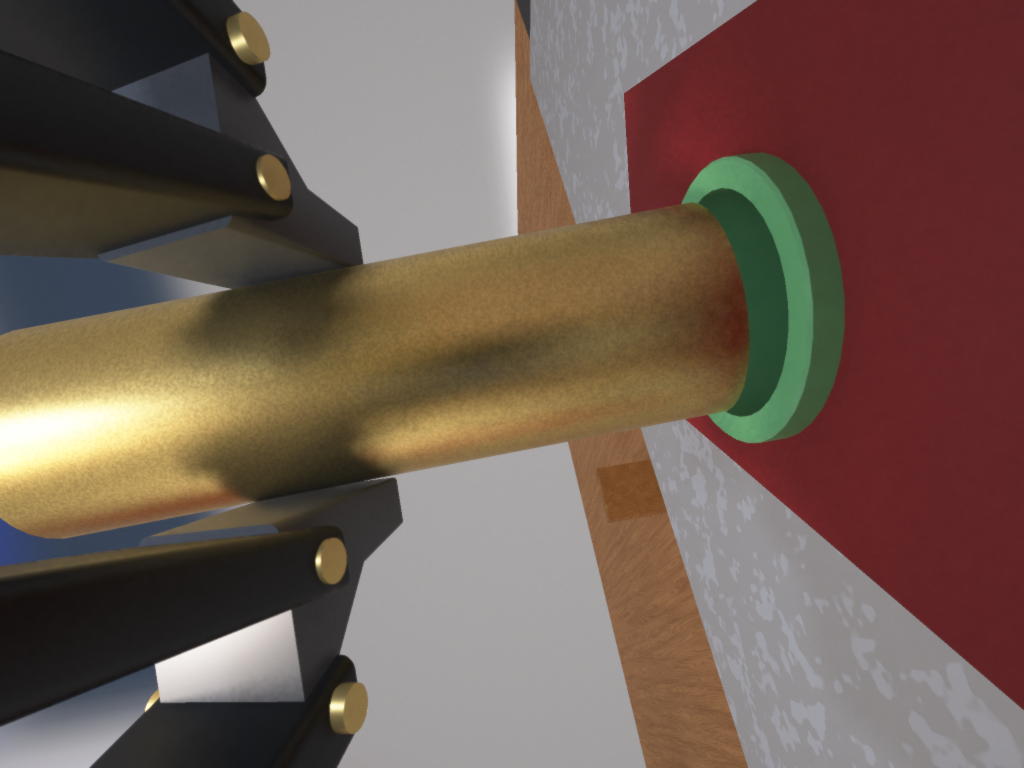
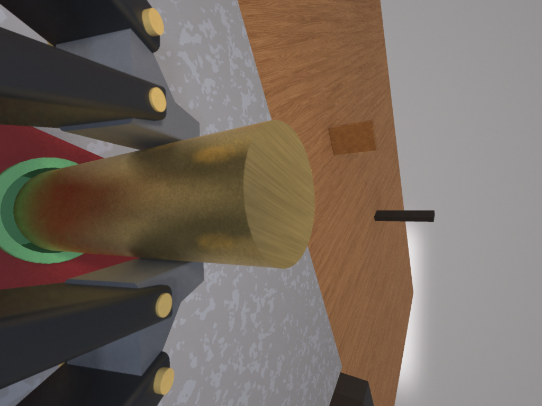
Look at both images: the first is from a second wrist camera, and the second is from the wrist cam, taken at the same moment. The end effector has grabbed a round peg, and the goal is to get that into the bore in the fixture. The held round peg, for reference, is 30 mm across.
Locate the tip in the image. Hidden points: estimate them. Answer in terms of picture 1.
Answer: [699, 310]
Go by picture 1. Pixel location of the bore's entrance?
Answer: [722, 306]
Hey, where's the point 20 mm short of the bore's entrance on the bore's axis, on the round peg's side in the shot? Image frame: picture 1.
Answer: [584, 327]
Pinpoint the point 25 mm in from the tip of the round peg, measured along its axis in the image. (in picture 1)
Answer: [528, 342]
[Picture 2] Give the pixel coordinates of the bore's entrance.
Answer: [57, 210]
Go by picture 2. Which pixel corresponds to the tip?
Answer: [64, 210]
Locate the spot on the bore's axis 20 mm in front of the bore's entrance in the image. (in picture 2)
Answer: [82, 210]
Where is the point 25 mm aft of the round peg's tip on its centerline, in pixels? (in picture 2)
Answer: [102, 207]
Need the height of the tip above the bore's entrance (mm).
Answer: 2.8
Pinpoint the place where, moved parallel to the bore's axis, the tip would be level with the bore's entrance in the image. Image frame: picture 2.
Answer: [61, 210]
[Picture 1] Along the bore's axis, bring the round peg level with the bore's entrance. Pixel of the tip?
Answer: [717, 307]
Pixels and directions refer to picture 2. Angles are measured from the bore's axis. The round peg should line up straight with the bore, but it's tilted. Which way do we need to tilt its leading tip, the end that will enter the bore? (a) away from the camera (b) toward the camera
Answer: a
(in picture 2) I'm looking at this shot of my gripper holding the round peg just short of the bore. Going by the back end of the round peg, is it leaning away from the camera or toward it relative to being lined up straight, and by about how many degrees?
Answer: Away from the camera, 3°
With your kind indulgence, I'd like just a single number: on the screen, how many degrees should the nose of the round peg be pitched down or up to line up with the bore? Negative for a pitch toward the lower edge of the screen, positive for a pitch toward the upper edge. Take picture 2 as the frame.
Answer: +2°
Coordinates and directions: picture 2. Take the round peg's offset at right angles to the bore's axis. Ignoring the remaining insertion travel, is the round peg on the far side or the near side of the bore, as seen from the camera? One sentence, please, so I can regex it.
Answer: It is on the far side.
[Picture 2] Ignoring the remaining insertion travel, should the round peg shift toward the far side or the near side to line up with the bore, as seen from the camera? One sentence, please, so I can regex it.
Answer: It should shift toward the near side.
